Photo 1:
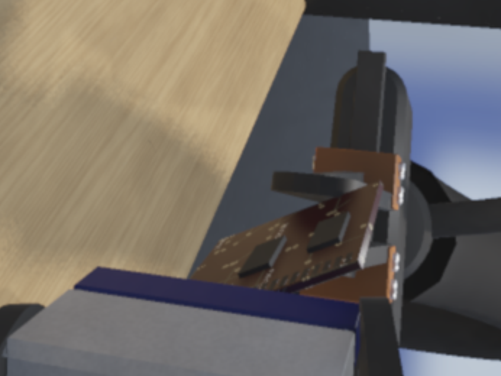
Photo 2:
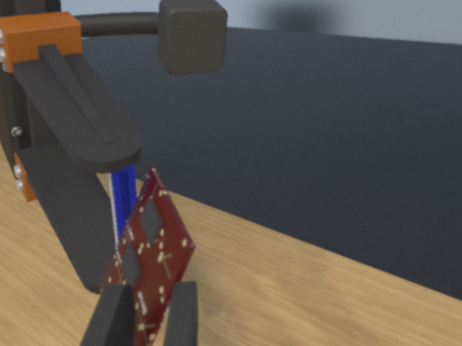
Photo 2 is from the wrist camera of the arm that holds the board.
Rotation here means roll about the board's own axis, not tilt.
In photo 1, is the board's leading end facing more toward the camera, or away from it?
toward

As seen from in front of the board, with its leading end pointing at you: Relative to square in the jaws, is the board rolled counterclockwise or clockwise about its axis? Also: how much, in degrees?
counterclockwise, 26.5°
